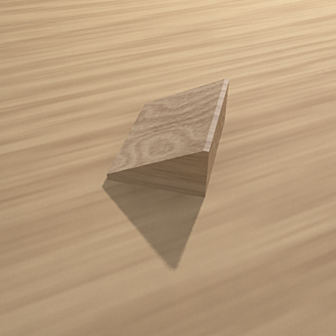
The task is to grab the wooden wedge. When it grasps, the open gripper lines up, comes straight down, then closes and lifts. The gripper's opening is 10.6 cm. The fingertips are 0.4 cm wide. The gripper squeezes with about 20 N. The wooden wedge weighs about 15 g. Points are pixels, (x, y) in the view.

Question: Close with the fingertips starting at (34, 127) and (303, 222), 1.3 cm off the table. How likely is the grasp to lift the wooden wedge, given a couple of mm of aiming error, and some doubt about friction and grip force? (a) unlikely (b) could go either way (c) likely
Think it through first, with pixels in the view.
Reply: Way in: clear.
Between the pads: nothing. They close 0.2 cm to the side of it.
Answer: a
